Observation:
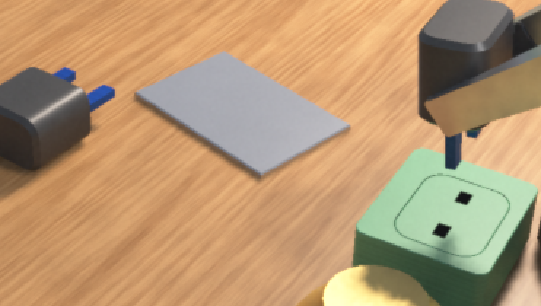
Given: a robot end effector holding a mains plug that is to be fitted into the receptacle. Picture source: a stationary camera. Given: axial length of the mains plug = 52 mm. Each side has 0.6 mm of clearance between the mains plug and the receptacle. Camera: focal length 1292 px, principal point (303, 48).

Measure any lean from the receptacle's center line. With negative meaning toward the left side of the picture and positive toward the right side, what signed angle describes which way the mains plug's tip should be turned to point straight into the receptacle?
-6°
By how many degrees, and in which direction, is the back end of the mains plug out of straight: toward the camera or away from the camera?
2°, away from the camera
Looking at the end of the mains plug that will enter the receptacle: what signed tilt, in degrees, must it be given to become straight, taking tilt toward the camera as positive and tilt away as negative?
-2°
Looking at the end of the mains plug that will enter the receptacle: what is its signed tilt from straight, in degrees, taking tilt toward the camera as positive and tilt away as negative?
2°
